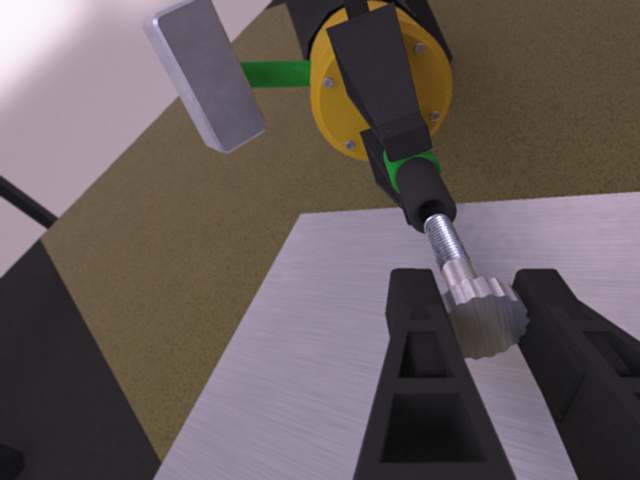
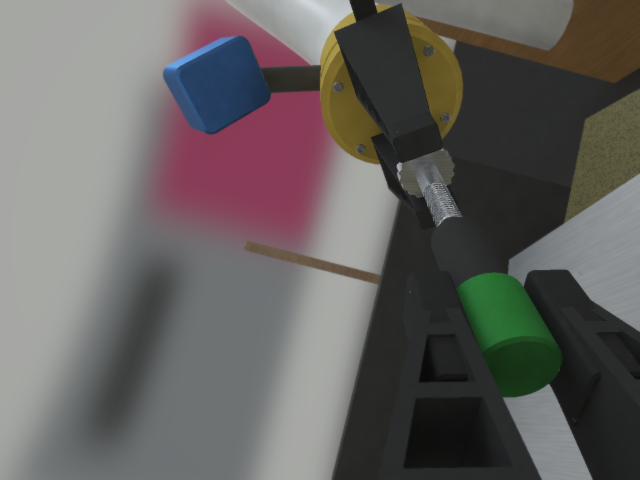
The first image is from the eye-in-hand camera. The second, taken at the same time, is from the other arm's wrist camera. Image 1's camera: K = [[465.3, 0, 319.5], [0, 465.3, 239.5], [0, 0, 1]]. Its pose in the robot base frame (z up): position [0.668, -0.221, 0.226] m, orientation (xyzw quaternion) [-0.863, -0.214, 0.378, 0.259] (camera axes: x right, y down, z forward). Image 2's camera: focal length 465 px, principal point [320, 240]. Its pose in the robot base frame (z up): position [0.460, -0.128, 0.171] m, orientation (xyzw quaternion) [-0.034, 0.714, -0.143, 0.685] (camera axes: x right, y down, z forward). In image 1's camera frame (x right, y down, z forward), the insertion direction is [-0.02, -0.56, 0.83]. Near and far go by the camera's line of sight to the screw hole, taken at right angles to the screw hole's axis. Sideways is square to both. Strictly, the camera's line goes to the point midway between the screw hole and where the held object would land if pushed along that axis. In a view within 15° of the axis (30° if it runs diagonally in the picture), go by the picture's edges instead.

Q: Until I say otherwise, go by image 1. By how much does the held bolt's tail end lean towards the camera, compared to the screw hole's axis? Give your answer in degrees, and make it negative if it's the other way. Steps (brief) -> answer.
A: If it were straight, the held bolt would be seen about 35° from end-on
It's seen about 35° from end-on
Its tail end leans 35 - 35 = 0°
Answer: 0

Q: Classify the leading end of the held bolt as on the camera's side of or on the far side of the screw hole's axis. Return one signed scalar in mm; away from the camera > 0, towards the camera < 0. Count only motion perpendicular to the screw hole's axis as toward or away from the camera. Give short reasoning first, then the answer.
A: Image 1: tip at [437, 225], screw hole at [433, 215]
Image 2: tip at [451, 227], screw hole at [456, 238]
Let g be the gap along the axis, d the offset away from image 1's camera, and s the offset to the right in image 1
s ≈ -0.1 mm
In image 1 it looks 3.1 mm out along the axis: 0.56 g + 0.83 d = 3.1
In image 2 it looks 3.3 mm out along the axis: 0.6 g - 0.47 d - 0.65 s = 3.3
Solving: g = 5.4 mm, d = 0.1 mm
Answer: 0.1

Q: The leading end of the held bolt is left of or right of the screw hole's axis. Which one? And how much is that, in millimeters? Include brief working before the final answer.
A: Tip at [437, 225], screw hole at [433, 215]
Gap along the axis ≈ 5.5 mm
Pushed straight in, it lands at [433, 215]
Its miss has a component of 0.4 px left
Scale that way ≈ 3.49 px/mm
Offset = 0.4 / 3.49 = 0.1 mm
Answer: Left, 0.1 mm
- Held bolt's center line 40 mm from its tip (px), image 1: [481, 324]
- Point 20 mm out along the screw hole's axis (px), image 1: [450, 254]
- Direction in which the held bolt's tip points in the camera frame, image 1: [-0.03, -0.56, 0.83]
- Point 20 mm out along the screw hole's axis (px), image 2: [439, 202]
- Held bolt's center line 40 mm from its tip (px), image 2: [424, 168]
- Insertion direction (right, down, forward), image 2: [0.01, 0.55, -0.84]
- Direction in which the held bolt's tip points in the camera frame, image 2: [0.01, 0.55, -0.84]
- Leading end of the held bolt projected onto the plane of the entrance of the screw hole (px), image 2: [456, 238]
